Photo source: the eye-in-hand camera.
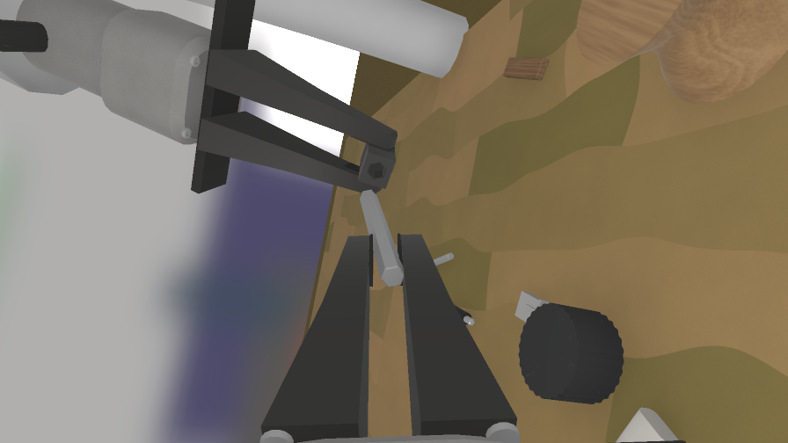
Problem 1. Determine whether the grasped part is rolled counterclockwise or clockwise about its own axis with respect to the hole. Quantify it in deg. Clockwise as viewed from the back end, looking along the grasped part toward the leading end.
3° clockwise
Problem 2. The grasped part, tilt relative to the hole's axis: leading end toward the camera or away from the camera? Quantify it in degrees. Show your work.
If it were straight, the grasped part would be seen about 24° from end-on
It's seen about 19° from end-on
Its back end leans 24 - 19 = 5° toward the camera, so its leading end points away from the camera
=> 5° away
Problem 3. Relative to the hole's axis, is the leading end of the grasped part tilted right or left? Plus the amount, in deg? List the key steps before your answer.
Leading end at (368, 197)
50 mm back along its center line: (383, 245)
If it were straight, that would be at (365, 259)
The difference has a component of 17.6 px right
At about 3.07 px/mm, that's 17.6 / 3.07 = 5.7 mm
Its back end leans asin(5.7 / 50) = 7° that way, so its leading end points left
=> 7° left
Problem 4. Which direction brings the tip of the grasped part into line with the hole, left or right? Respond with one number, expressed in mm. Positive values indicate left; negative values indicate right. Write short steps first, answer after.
Leading end at (368, 197), hole at (376, 171)
Gap along the axis ≈ 10.8 mm
Pushed straight in, it lands at (368, 186)
Its miss has a component of 7.9 px left
Scale that way ≈ 2.31 px/mm
Offset = 7.9 / 2.31 = 3.4 mm
=> -3.4
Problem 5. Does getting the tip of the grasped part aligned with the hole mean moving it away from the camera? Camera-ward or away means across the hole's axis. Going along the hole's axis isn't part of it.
no
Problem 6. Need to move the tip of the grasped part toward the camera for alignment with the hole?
yes
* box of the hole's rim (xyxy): [368, 163, 385, 178]
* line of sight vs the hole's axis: 21°
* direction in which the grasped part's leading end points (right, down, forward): [-0.15, -0.36, 0.92]
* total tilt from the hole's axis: 9°
